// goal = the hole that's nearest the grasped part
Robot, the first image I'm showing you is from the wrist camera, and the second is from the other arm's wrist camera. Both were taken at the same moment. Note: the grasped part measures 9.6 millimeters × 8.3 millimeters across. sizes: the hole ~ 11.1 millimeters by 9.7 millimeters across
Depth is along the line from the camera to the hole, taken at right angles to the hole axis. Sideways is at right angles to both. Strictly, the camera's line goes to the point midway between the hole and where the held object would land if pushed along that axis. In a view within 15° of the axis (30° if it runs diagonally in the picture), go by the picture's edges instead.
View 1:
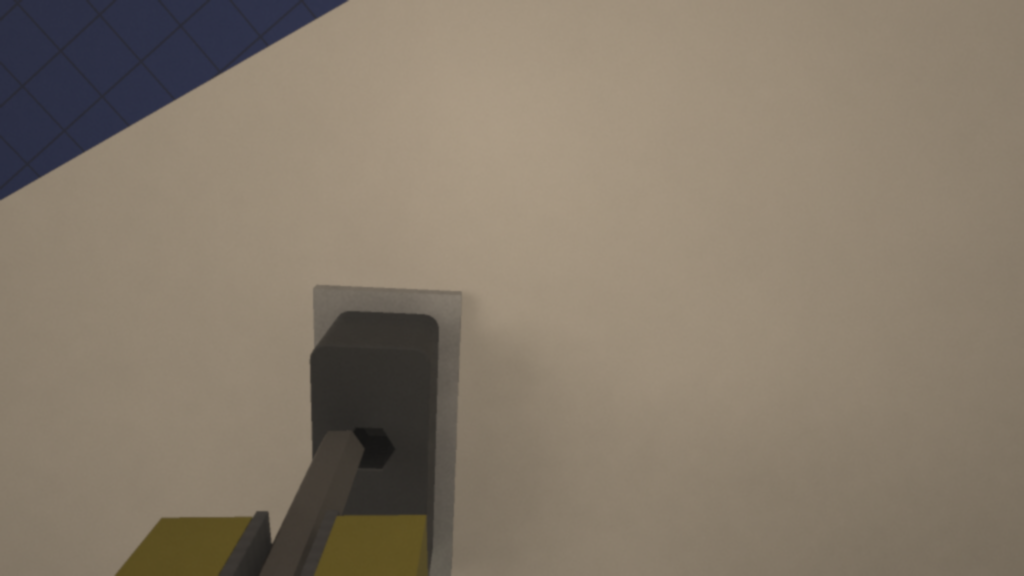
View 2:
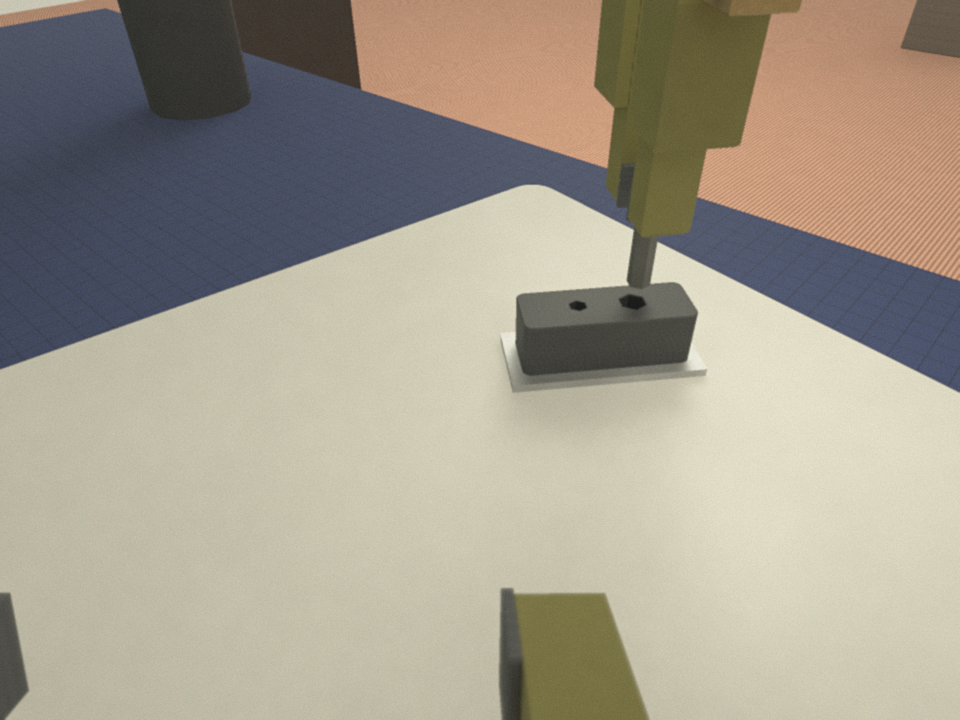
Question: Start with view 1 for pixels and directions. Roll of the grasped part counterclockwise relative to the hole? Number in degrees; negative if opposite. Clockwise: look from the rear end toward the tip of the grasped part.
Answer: 3

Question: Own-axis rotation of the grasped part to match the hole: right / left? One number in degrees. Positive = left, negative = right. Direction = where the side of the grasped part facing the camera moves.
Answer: -3

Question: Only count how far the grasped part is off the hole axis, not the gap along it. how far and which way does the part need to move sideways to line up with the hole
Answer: 5 mm right

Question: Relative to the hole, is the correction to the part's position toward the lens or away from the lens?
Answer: Away from the lens

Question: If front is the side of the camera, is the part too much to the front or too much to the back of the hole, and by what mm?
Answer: Too much to the front, 1 mm.

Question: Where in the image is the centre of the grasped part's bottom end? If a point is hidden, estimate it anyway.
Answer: (340, 449)

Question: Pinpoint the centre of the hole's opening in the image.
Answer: (368, 449)

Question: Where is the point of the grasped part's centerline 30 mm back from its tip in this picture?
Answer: (302, 541)

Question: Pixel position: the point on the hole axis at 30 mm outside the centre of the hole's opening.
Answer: (337, 536)

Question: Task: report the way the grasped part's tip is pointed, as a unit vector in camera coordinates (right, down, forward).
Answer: [-0.04, -0.27, 0.96]

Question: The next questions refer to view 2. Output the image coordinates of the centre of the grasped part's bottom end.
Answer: (638, 282)

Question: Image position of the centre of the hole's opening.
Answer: (632, 301)

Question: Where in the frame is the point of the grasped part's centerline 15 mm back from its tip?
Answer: (643, 250)

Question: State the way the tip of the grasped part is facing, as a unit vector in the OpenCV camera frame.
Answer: [0.01, 0.77, 0.64]

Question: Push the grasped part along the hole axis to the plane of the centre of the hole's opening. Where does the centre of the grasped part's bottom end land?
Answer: (636, 294)

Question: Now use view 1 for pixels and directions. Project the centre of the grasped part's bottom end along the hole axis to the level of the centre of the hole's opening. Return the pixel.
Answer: (346, 436)
